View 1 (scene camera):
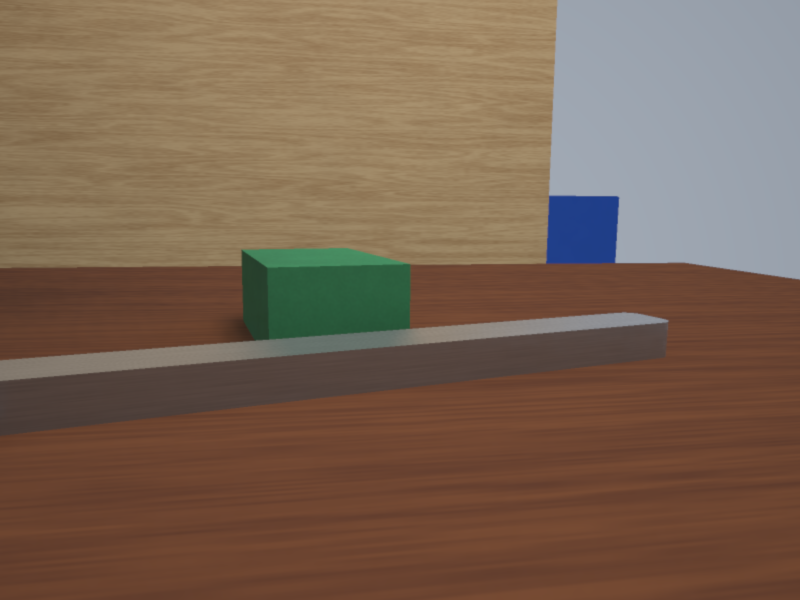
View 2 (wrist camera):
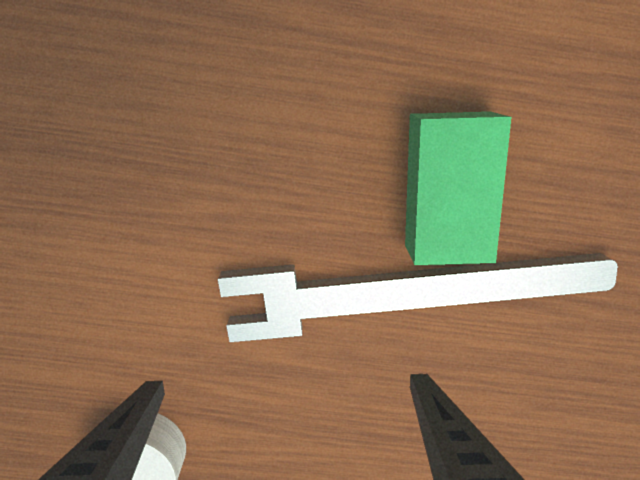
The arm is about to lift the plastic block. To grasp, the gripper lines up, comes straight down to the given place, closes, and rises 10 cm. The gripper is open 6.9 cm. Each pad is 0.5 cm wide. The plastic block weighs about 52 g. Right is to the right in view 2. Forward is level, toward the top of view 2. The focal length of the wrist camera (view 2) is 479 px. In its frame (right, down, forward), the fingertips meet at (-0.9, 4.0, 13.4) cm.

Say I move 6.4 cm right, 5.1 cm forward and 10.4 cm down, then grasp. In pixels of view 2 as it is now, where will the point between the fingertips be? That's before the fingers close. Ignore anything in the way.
(439, 144)

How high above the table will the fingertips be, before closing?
0.8 cm

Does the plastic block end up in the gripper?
Yes.

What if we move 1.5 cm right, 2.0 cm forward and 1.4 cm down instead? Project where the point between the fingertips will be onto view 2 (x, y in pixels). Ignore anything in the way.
(338, 297)

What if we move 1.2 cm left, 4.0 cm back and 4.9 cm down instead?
(265, 391)

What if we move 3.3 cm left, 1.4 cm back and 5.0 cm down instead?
(210, 333)

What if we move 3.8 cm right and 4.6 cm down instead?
(395, 306)
